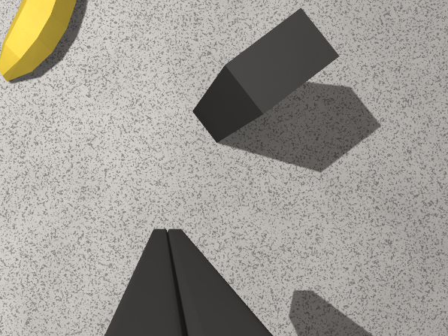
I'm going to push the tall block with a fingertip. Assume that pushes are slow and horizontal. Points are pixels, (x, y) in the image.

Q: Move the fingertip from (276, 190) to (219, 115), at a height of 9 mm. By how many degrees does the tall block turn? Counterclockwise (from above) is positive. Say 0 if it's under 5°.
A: -37
